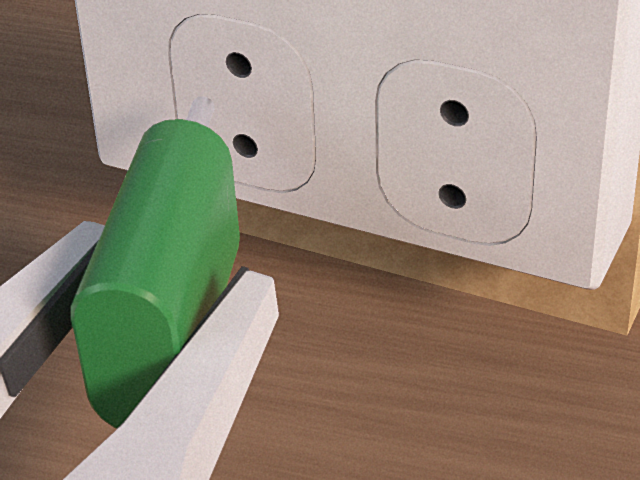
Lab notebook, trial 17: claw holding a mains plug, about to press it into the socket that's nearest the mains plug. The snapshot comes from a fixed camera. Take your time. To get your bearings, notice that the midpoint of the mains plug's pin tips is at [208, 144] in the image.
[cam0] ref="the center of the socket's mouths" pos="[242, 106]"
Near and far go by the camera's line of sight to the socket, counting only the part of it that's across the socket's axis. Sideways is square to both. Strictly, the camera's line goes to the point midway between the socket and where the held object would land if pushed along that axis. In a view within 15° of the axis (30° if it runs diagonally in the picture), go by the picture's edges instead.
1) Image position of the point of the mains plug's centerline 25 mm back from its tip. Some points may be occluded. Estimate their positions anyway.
[179, 225]
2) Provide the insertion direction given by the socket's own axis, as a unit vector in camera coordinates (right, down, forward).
[0.42, -0.57, 0.70]
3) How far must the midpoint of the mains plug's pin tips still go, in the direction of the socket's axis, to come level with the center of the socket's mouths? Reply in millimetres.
8.9 mm
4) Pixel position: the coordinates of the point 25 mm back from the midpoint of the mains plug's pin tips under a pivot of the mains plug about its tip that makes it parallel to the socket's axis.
[143, 216]
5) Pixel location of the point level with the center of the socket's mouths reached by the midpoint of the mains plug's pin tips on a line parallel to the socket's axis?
[229, 120]
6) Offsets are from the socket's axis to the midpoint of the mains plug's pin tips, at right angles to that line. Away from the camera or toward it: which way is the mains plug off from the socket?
away
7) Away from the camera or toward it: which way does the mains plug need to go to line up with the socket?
toward
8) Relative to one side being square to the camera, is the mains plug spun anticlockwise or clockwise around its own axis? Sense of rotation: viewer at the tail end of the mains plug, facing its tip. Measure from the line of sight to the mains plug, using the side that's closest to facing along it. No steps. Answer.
anticlockwise
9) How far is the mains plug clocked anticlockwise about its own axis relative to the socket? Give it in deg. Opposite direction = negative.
0.0
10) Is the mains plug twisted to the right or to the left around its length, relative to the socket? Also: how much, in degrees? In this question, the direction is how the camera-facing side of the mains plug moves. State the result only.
0.0°
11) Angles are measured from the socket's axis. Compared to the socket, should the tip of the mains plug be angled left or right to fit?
Right.
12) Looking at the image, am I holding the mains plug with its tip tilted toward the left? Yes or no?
Yes
